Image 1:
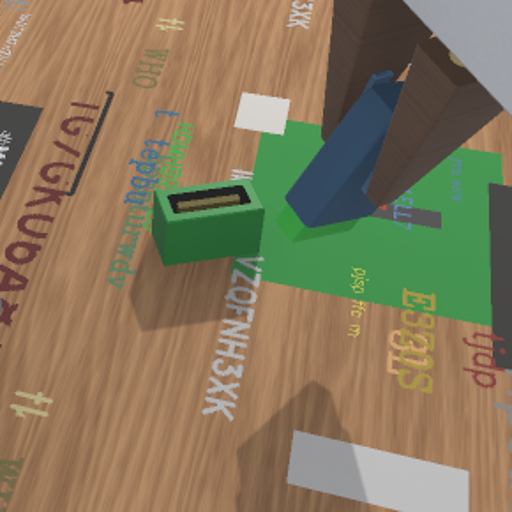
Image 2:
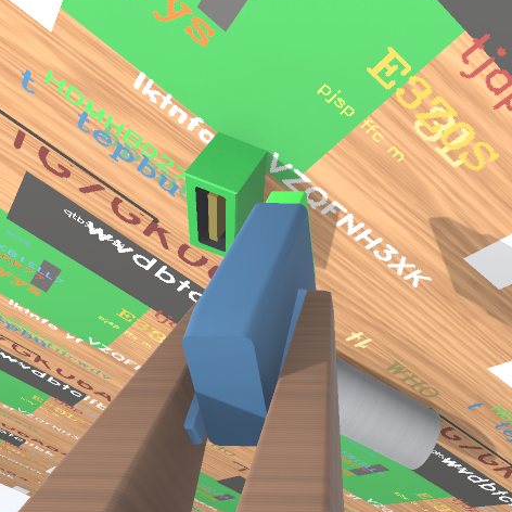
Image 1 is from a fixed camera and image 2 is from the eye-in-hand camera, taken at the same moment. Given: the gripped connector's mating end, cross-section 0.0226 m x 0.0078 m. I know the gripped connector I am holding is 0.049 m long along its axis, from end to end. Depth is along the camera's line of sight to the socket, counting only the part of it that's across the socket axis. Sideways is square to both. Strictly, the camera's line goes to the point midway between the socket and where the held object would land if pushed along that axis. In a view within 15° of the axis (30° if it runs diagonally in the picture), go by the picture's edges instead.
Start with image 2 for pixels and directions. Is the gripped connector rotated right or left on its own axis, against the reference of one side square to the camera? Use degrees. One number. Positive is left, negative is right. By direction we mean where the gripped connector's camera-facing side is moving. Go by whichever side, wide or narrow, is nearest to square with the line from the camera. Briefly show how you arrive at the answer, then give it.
Across its tip, its midline runs from [277, 236] to [311, 236]
Square to the camera, that would run from [277, 229] to [310, 242]
So it's rolled about 25° left
Final answer: 25
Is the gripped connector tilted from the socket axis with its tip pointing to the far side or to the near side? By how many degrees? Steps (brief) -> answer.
If it were straight, the gripped connector would be seen about 53° from end-on
It's seen about 32° from end-on
Its tail end leans 53 - 32 = 21° to the near side, so its tip points to the far side
Final answer: far side, 21 degrees
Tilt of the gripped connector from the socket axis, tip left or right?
left
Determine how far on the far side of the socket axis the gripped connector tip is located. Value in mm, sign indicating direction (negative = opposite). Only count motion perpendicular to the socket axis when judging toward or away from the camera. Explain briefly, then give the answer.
Image 2: tip at [294, 236], socket at [211, 221]
Image 1: tip at [313, 225], socket at [208, 199]
Let g be the gap along the axis, d the offset away from image 2's camera, and s the offset to the right in image 2
s ≈ 18.4 mm
In image 2 it looks -7.2 mm out along the axis: 0.83 g + 0.56 d - 0.04 s = -7.2
In image 1 it looks 27.5 mm across the axis (right is positive): -1.0 d + 0.06 s = 27.5
Solving: g = 10.0 mm, d = -26.4 mm
Final answer: -26.4
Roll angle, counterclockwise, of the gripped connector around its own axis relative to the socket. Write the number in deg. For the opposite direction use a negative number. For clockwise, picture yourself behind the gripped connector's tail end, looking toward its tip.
18
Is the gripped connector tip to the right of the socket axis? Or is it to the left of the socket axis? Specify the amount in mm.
right, 18.4 mm
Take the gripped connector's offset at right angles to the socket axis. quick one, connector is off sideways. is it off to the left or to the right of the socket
to the right
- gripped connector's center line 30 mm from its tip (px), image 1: [373, 149]
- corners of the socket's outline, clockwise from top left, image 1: [166, 195], [242, 184], [252, 203], [174, 214]
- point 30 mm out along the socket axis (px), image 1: [216, 117]
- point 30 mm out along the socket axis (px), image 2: [147, 310]
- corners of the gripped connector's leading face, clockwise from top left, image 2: [270, 190], [306, 191], [316, 278], [283, 277]
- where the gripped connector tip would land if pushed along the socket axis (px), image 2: [310, 206]
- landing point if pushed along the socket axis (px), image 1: [308, 252]
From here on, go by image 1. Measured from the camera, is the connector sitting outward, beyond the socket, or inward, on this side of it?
Inward
